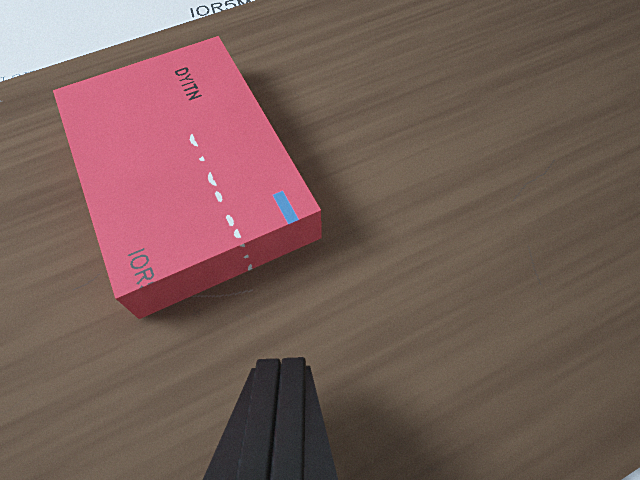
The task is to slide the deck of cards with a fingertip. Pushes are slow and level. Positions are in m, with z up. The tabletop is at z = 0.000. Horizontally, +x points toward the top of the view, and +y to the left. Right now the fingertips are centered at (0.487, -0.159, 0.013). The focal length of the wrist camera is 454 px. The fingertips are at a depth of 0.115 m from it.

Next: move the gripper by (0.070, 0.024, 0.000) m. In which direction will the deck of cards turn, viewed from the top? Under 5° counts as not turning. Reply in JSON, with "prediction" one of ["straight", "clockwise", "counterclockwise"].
{"prediction": "counterclockwise"}

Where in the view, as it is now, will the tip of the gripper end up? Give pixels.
(219, 166)

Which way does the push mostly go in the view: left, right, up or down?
up

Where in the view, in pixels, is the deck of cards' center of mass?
(183, 161)
